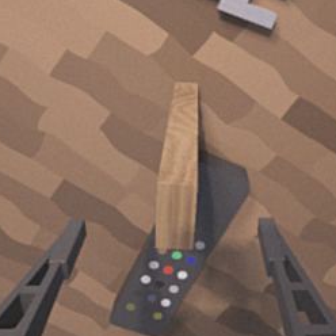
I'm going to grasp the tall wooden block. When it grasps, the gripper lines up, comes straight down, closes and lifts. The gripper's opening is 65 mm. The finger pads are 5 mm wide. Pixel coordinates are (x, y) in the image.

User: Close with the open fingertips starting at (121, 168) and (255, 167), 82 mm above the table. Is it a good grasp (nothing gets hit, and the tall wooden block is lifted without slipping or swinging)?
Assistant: Yes.
